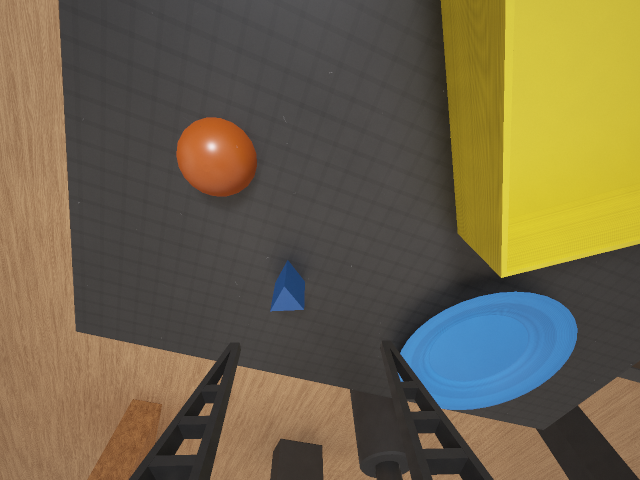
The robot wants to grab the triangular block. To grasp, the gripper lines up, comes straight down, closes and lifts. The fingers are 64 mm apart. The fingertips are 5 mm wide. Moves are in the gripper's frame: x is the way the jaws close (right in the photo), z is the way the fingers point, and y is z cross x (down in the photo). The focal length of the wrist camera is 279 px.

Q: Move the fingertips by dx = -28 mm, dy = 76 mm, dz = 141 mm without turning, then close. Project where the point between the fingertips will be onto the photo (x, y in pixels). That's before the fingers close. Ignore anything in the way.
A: (283, 284)

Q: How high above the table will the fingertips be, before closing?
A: 6 mm

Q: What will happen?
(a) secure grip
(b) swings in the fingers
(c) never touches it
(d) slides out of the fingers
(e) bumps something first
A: a

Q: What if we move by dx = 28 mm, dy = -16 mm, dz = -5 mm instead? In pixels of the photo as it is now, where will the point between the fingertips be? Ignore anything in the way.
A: (377, 327)

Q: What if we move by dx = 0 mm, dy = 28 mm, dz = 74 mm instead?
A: (311, 289)

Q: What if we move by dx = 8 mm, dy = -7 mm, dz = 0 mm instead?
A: (328, 334)

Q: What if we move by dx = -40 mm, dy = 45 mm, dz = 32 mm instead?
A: (247, 353)

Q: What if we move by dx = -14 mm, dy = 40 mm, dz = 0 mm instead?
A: (285, 398)

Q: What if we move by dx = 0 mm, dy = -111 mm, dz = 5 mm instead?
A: (310, 55)

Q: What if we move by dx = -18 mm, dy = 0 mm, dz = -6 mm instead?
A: (269, 357)

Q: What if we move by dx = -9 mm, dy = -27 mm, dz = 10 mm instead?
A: (289, 283)
